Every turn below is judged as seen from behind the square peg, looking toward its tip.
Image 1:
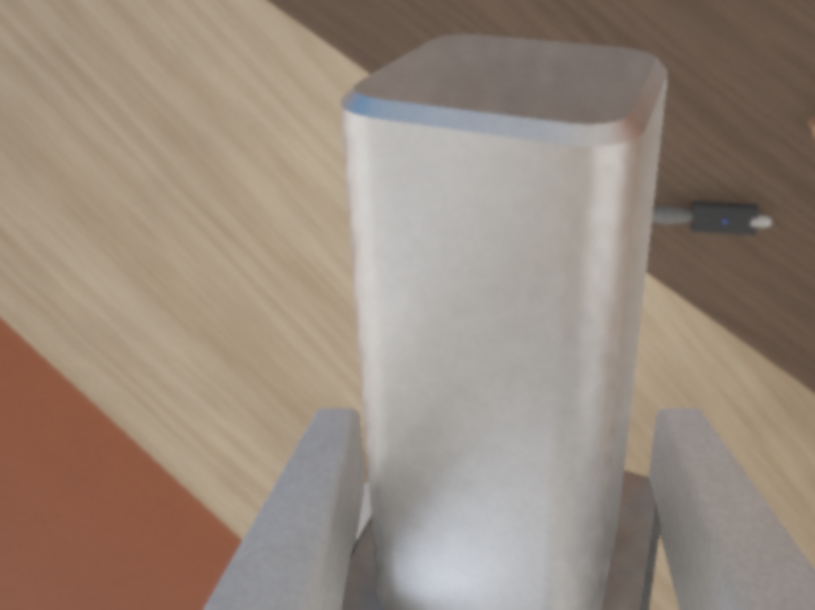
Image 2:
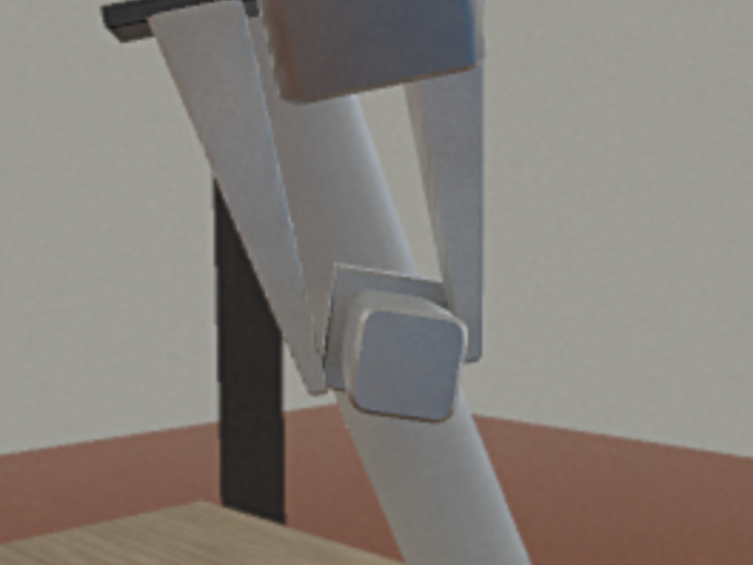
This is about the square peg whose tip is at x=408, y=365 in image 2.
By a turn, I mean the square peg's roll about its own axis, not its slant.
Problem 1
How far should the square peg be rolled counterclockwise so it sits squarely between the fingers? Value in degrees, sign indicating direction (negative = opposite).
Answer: -21

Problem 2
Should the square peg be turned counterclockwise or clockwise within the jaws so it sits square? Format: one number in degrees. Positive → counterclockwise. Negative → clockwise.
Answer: -21
